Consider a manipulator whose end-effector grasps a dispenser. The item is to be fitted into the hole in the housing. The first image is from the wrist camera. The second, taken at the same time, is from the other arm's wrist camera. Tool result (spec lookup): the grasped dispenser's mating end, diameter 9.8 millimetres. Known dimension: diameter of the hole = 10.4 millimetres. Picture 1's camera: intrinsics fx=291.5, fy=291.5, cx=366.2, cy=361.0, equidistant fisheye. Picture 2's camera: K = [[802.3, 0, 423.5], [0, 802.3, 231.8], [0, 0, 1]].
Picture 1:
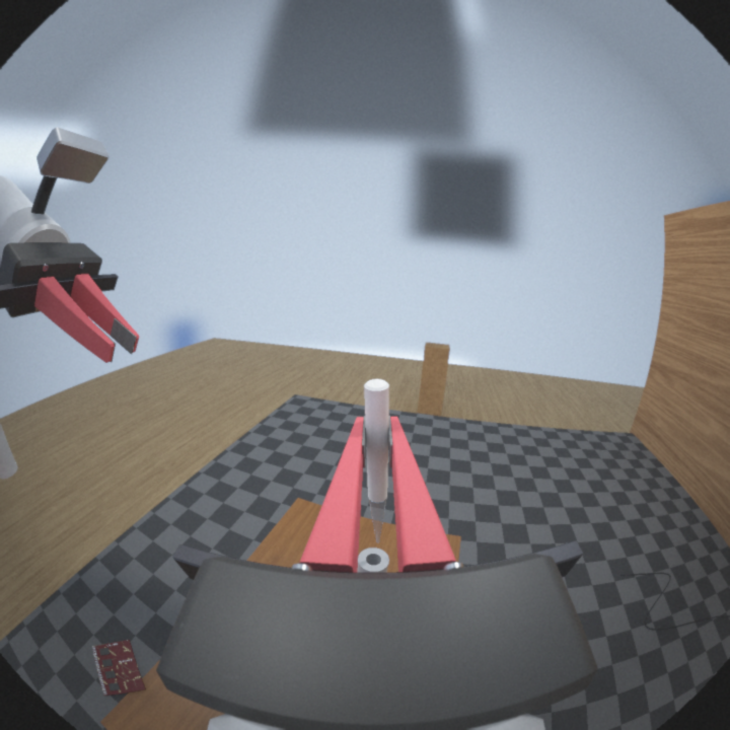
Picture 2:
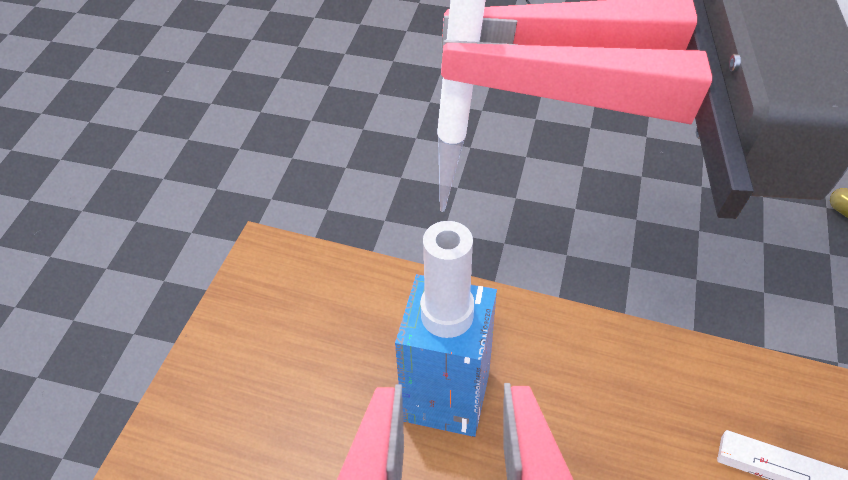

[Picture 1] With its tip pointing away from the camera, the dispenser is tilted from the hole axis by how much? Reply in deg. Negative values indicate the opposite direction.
+4.6
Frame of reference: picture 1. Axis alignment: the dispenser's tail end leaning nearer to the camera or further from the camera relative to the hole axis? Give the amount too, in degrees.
4.6° nearer
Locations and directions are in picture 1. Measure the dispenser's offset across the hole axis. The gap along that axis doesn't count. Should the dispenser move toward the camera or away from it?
toward
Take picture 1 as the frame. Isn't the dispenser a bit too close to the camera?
No
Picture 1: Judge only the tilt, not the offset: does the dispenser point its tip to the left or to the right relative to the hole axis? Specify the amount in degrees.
3.7° right
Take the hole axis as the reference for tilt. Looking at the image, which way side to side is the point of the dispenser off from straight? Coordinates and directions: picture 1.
Right
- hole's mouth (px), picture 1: (373, 559)
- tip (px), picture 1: (377, 542)
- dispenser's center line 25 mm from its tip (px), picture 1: (377, 519)
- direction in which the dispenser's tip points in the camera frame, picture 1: [0.03, 0.94, 0.35]
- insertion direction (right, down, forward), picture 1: [-0.05, 0.96, 0.28]
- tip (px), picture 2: (442, 210)
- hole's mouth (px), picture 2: (447, 239)
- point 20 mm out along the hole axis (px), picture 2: (448, 208)
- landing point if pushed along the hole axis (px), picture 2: (442, 236)
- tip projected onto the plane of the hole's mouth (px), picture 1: (376, 556)
